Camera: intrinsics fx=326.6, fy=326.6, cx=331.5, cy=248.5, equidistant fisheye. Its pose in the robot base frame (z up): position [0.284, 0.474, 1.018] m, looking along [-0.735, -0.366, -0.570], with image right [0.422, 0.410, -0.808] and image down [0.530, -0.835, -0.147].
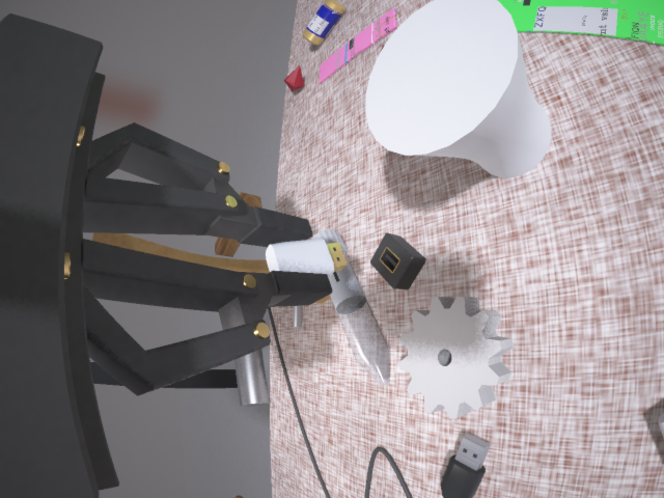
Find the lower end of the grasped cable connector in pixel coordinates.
(340, 256)
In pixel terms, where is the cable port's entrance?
(389, 259)
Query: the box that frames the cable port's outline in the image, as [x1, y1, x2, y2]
[380, 247, 399, 272]
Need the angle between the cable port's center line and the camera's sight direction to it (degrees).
45°
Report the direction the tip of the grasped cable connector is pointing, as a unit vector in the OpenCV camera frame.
[0.85, -0.10, 0.52]
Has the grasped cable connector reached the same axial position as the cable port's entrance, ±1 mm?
No
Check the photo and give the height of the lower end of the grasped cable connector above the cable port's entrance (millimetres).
29.0 mm
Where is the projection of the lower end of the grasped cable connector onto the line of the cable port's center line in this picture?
(343, 251)
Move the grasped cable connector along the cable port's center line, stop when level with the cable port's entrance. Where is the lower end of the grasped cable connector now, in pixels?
(386, 264)
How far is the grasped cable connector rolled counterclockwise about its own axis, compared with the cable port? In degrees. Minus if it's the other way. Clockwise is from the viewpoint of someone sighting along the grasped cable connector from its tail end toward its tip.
-30
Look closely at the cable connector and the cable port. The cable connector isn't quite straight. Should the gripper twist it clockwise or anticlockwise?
anticlockwise
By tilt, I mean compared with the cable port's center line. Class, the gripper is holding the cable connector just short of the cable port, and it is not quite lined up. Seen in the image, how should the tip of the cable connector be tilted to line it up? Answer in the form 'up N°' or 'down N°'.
down 14°
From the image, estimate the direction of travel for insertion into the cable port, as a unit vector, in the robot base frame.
[0.00, 0.00, -1.00]
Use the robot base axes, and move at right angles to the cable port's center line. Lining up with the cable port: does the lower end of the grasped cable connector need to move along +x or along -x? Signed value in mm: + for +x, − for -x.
0.1
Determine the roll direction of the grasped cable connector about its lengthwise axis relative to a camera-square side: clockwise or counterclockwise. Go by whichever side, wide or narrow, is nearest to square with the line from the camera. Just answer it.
Counterclockwise
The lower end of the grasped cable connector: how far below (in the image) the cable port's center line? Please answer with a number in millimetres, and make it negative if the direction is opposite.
2.4
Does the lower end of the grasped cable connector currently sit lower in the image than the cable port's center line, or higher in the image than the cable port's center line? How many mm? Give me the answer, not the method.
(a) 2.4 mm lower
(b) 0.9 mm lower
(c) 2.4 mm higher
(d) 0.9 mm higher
a
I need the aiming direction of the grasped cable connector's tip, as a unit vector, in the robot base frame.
[-0.08, 0.24, -0.97]
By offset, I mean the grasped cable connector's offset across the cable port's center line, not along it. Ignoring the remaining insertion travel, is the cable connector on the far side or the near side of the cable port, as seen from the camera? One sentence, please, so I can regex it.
It is on the far side.
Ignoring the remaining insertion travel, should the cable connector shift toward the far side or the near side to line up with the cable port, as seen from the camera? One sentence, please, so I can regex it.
It should shift toward the near side.
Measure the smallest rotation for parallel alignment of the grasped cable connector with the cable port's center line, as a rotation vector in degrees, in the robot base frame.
[-14, -5, 0]
